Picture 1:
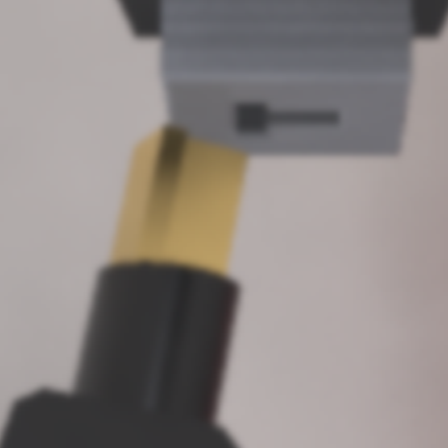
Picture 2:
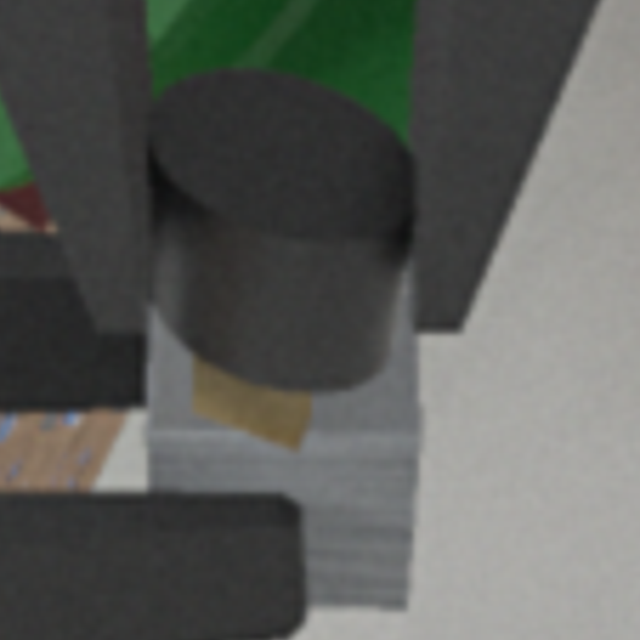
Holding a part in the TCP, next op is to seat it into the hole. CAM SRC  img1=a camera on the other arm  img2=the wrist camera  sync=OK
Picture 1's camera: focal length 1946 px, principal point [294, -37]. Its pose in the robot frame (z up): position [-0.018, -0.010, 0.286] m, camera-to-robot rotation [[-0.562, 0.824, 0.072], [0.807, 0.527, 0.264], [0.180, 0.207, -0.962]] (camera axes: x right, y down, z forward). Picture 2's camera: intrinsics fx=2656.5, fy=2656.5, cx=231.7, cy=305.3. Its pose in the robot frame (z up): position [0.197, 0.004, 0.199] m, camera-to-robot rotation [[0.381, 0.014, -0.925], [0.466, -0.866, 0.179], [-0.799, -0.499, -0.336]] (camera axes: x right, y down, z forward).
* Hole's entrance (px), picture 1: [286, 121]
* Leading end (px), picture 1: [195, 145]
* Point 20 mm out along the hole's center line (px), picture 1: [286, 345]
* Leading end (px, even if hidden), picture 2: [266, 387]
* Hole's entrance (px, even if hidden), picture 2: [284, 324]
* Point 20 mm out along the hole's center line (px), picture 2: [285, 159]
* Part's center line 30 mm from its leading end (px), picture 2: [280, 189]
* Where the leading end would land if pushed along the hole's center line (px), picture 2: [266, 407]
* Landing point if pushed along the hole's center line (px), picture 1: [196, 116]
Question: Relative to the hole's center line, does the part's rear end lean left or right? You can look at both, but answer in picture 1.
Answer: Left
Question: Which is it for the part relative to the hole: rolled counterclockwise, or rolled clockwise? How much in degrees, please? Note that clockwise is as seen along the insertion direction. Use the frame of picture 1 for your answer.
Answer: Clockwise, 22°
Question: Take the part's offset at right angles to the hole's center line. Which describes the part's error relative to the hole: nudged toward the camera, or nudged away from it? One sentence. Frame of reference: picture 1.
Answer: It's nudged toward the camera.
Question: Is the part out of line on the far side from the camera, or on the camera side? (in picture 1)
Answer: On the camera side, 1.1 mm.
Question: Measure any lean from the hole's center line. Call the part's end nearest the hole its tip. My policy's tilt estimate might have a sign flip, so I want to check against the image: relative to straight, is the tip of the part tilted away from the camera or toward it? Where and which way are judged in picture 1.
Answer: The tip is tilted toward the camera.
